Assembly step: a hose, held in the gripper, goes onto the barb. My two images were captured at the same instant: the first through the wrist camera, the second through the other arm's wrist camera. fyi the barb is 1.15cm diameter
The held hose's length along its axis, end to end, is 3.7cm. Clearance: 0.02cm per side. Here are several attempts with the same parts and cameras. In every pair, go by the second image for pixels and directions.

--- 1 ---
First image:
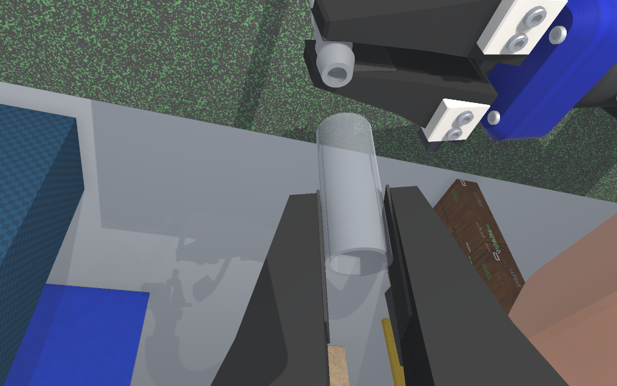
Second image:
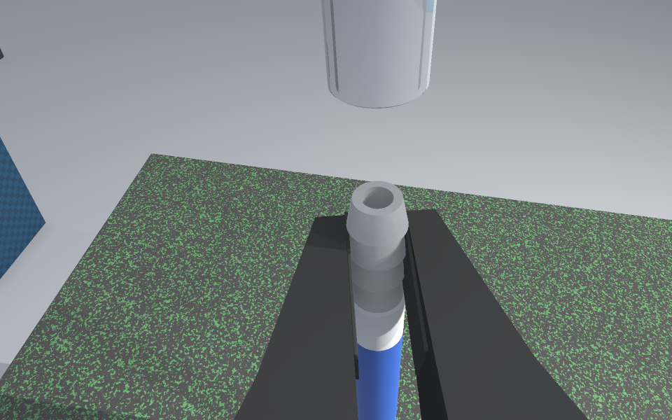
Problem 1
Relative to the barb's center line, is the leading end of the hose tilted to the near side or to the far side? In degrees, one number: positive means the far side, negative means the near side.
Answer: 0

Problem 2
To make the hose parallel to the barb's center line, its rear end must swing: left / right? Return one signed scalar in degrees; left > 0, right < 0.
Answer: 0

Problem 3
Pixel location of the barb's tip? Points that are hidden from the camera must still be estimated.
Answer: [377, 197]

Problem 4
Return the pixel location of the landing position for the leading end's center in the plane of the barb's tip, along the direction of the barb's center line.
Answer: [377, 197]

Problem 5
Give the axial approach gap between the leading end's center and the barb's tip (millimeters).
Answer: 21.8 mm

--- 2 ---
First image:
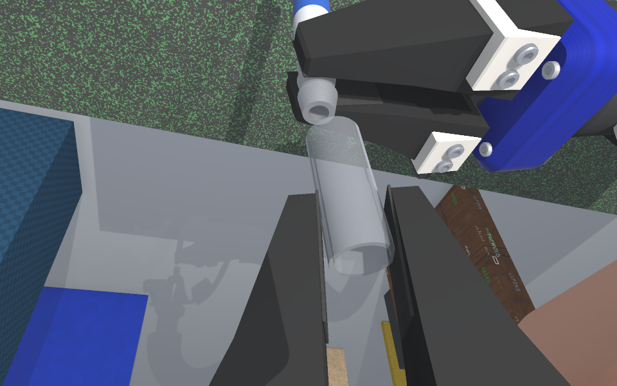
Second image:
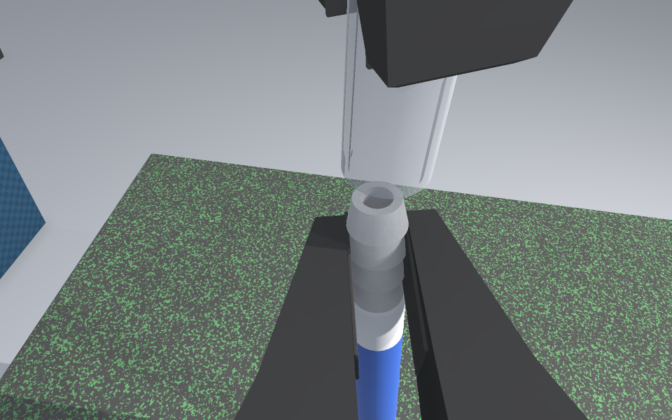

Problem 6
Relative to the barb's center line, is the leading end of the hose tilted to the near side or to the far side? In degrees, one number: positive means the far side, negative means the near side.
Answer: +4

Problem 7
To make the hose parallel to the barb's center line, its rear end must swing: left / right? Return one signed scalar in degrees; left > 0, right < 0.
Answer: +5

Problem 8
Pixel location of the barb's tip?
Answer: [377, 197]

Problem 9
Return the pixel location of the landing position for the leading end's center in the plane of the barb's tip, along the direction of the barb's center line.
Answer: [385, 208]

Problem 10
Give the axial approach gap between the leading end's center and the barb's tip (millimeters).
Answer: 9.0 mm

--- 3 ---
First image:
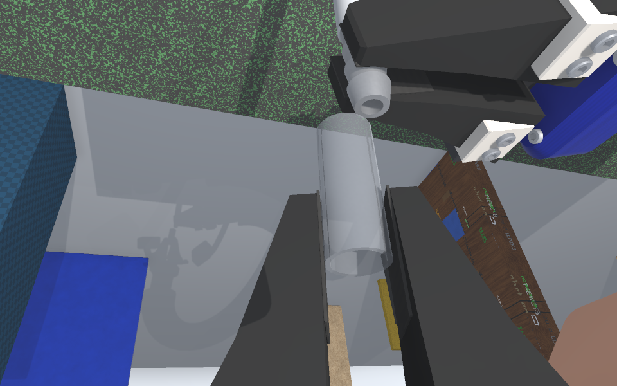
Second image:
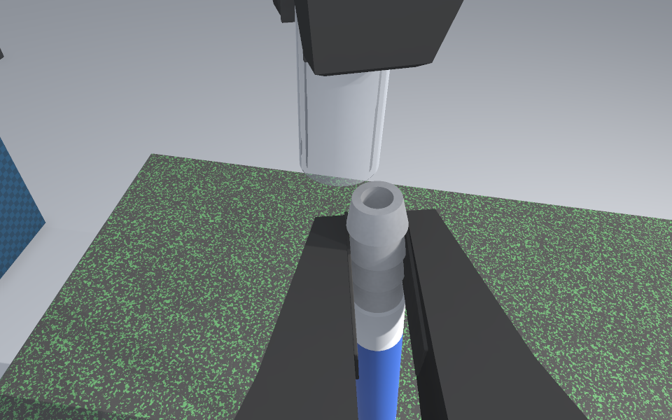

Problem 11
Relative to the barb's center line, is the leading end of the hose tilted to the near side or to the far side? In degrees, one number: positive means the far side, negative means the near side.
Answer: -2

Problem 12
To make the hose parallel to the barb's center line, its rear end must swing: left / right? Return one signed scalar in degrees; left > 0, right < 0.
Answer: +5

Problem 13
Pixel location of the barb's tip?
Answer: [377, 197]

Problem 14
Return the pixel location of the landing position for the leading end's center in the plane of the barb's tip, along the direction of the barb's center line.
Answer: [340, 177]

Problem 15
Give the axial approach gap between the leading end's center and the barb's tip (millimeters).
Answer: 3.5 mm

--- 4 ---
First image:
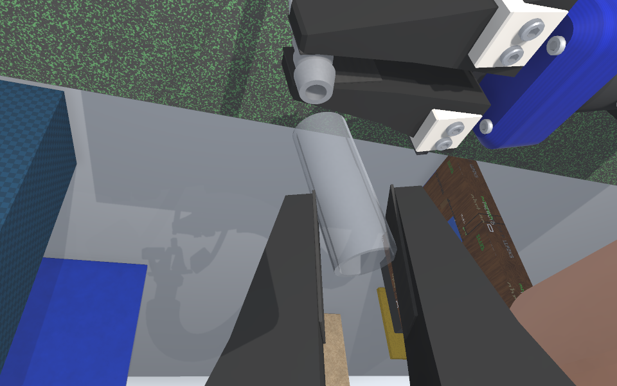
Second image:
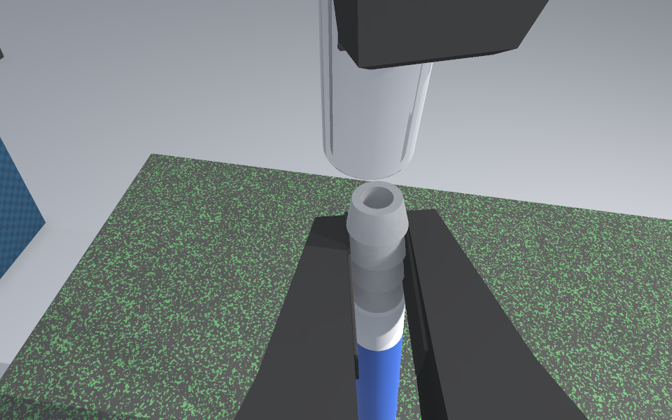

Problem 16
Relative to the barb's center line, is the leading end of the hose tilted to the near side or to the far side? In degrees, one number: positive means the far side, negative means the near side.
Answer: +12

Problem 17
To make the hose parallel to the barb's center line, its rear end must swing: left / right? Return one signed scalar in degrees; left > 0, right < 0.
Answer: +4

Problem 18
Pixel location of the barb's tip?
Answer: [377, 197]

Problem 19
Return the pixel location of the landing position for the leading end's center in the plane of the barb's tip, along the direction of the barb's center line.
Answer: [369, 199]

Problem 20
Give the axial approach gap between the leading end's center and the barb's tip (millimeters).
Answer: 11.6 mm
